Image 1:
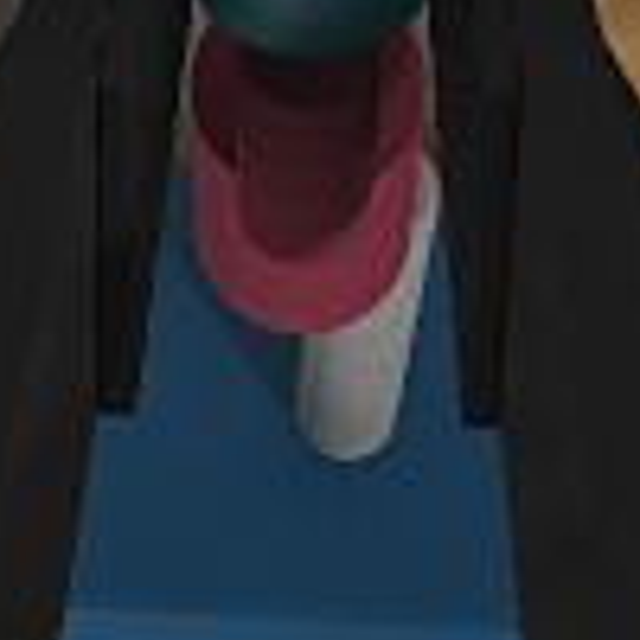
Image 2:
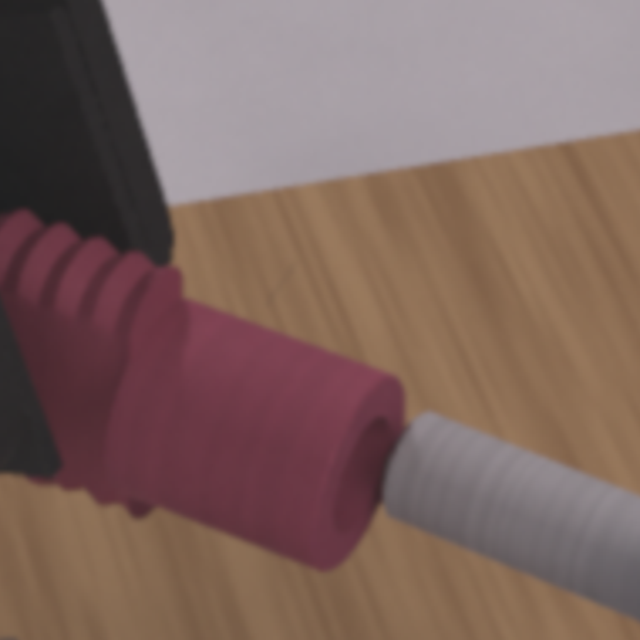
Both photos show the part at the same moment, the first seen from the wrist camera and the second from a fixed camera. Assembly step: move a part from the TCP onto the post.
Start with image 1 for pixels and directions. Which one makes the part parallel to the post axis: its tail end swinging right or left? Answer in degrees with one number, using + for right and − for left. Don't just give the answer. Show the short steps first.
Leading end at x=304, y=220
30 mm back along its center line: x=310, y=9
If it were straight, that would be at x=330, y=3
The difference has a component of 19.1 px left
At about 13.32 px/mm, that's 19.1 / 13.32 = 1.4 mm
Its tail end leans asin(1.4 / 30) = 3° that way, so its leading end points right
So: 3
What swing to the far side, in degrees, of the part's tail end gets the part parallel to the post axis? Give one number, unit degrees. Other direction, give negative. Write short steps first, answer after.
If it were straight, the part would be seen about 29° from end-on
It's seen about 28° from end-on
Its tail end leans 29 - 28 = 1° to the near side, so its leading end points to the far side
So: 1
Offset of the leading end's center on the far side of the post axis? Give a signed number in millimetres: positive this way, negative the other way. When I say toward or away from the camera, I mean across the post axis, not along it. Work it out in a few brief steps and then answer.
Image 1: leading end at x=304, y=220, post at x=382, y=185
Image 2: leading end at x=361, y=474, post at x=404, y=461
Let g be the gap along the axis, d the offset away from image 1's camera, and s the offset to the right in image 1
s ≈ -6.3 mm
In image 1 it looks -3.9 mm out along the axis: 0.5 g + 0.86 d + 0.03 s = -3.9
In image 2 it looks 3.1 mm out along the axis: 0.94 g - 0.27 d - 0.19 s = 3.1
Solving: g = 0.7 mm, d = -4.7 mm
So: -4.7
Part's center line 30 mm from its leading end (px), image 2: x=69, y=362
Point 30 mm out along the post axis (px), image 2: x=126, y=347
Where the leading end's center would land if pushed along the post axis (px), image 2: x=367, y=477
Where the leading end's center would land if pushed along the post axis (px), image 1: x=303, y=224
